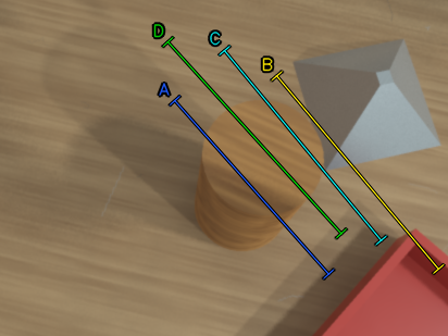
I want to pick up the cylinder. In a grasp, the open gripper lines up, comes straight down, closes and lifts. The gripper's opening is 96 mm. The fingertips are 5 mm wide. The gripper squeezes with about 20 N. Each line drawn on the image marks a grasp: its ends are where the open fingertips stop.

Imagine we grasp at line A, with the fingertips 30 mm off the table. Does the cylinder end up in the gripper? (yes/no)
yes
